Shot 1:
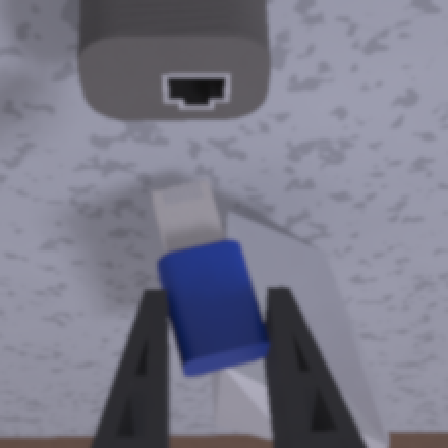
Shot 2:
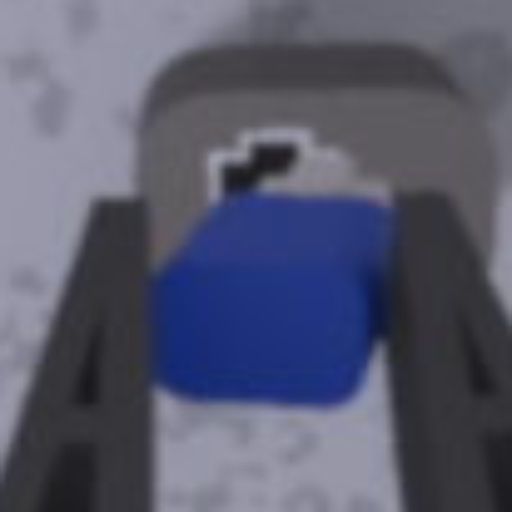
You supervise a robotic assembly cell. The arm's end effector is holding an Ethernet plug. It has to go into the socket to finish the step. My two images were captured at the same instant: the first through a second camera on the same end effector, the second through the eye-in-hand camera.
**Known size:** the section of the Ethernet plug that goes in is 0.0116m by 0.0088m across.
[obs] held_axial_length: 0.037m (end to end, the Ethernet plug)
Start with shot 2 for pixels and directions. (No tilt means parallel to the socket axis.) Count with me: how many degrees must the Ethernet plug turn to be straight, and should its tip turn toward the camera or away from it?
3 degrees, toward the camera.

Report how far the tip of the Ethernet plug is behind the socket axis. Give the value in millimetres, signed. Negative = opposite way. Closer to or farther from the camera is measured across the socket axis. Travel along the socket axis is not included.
-3

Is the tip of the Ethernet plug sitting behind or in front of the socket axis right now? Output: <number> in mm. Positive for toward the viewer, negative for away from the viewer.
+3

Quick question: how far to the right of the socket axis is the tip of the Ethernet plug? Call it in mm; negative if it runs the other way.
+5

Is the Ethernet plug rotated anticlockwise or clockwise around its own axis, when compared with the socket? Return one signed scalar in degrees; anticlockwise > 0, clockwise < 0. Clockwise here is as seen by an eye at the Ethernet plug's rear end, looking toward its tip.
-1
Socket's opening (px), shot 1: (196, 88)
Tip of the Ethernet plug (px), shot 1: (180, 193)
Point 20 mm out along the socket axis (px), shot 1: (198, 170)
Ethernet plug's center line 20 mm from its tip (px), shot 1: (204, 279)
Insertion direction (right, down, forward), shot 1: [-0.04, -0.93, 0.35]
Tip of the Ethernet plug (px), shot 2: (328, 211)
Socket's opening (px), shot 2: (276, 191)
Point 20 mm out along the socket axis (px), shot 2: (285, 245)
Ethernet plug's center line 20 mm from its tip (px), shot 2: (293, 271)
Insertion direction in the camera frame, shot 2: [-0.05, -0.31, 0.95]
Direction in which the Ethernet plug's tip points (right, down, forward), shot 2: [0.17, -0.30, 0.94]
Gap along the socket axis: 23 mm
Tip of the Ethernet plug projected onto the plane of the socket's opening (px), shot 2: (312, 153)
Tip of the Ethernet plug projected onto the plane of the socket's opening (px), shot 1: (178, 101)
